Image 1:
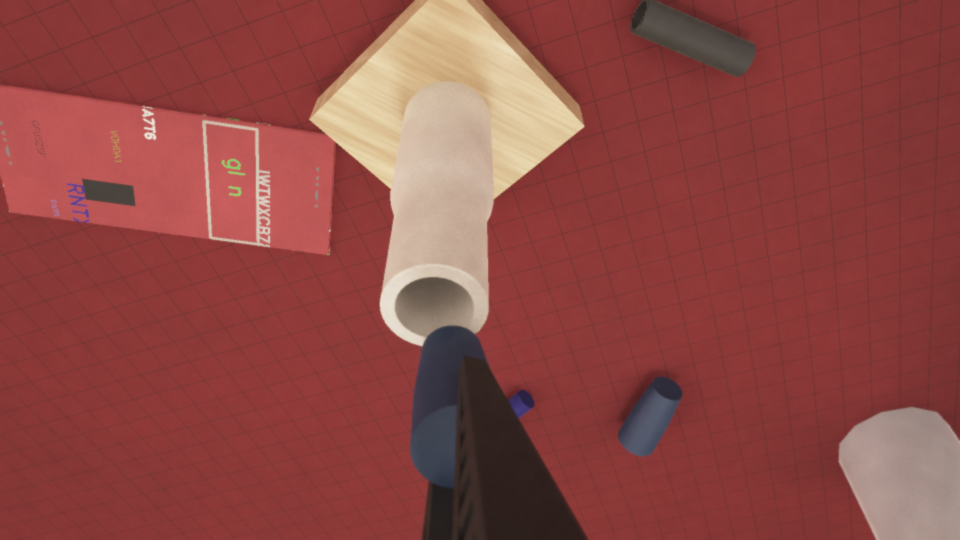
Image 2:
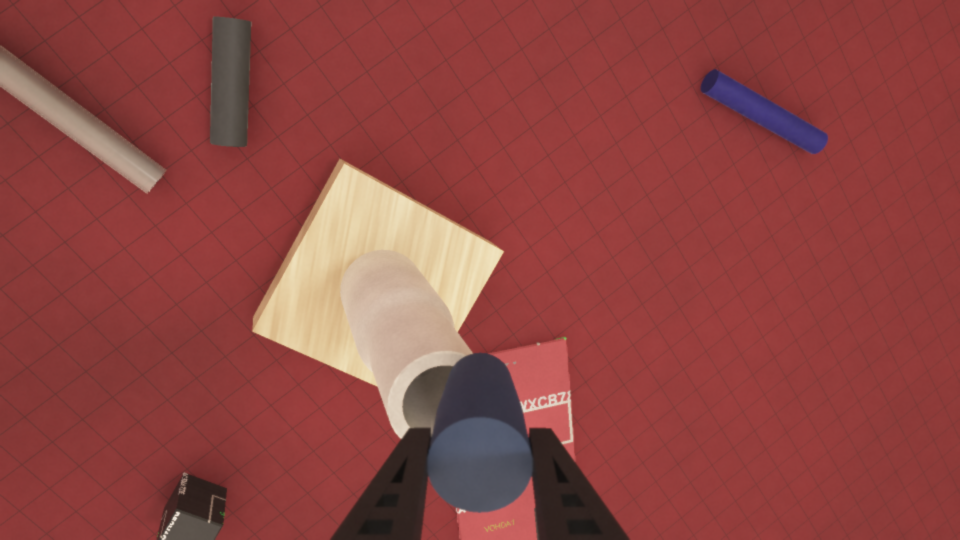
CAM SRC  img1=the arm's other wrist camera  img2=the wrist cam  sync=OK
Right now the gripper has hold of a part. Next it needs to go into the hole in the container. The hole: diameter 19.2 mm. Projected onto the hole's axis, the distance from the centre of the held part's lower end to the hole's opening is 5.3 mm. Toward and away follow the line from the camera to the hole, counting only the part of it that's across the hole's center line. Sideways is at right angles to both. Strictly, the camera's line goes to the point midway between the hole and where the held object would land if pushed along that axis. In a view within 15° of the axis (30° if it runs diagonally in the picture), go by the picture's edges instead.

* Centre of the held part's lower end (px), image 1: (451, 352)
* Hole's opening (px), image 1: (434, 308)
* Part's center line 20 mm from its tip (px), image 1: (455, 397)
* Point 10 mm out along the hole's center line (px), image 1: (432, 336)
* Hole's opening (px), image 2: (441, 402)
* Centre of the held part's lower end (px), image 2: (479, 382)
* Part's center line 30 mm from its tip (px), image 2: (479, 444)
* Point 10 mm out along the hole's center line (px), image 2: (451, 420)
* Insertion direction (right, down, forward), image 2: [-0.27, -0.24, 0.93]
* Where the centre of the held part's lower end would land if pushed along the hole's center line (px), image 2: (474, 374)
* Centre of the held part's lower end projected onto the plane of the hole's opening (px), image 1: (452, 337)
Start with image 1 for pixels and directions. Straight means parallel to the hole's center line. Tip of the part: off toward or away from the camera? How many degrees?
Away, 15°
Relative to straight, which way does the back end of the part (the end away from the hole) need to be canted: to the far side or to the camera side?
Far side
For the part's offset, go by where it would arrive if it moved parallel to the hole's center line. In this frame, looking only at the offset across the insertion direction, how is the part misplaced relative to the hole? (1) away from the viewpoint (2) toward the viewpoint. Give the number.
1
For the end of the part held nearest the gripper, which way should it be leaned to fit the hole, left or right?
left
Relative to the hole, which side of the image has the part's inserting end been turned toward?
Left
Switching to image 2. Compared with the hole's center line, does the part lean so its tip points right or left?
Right
